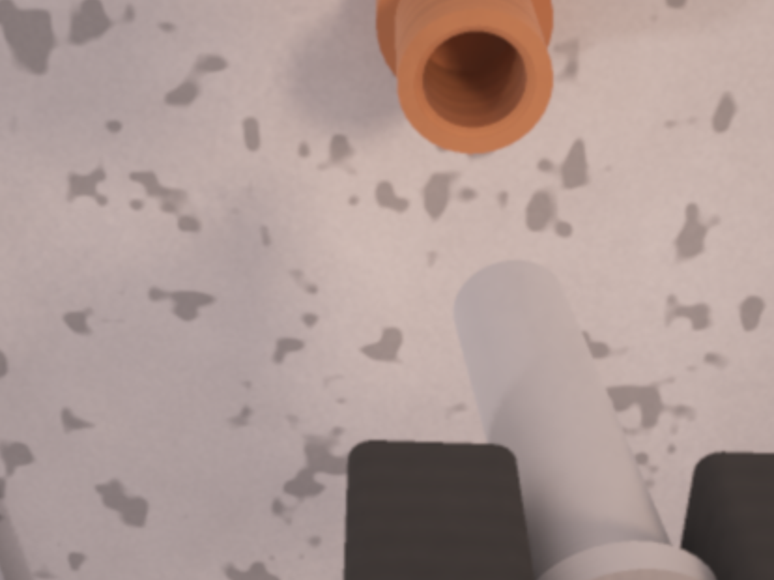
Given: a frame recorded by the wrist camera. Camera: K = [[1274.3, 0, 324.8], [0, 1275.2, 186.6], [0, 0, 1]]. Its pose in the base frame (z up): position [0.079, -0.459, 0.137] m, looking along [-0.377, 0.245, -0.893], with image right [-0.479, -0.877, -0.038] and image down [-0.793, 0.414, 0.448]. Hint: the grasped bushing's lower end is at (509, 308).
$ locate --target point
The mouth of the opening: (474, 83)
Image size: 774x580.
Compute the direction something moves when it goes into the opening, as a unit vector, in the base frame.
[0.00, 0.00, -1.00]

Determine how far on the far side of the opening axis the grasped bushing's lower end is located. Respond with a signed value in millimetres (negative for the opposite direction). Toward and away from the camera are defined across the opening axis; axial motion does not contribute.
8

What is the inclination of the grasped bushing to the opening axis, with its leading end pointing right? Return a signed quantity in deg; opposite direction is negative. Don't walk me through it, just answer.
-5

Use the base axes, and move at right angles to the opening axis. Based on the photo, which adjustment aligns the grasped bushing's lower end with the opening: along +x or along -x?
+x

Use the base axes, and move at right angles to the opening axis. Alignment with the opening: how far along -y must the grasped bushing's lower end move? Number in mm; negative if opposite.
3

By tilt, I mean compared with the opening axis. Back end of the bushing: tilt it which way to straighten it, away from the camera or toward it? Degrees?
Toward the camera, 3°

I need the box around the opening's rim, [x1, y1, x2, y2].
[422, 33, 527, 131]

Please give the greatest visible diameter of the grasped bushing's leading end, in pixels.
114 px

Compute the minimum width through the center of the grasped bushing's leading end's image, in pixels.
93 px

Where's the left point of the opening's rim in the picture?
(423, 92)

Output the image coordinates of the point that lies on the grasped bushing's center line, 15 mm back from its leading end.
(553, 434)

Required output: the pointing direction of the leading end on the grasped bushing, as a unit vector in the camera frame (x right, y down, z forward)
[-0.07, -0.47, 0.88]

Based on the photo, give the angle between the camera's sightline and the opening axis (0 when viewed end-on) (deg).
22°

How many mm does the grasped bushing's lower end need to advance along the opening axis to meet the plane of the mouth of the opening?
27 mm

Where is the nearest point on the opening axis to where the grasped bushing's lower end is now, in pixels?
(499, 221)

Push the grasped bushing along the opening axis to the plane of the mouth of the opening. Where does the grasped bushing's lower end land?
(483, 156)
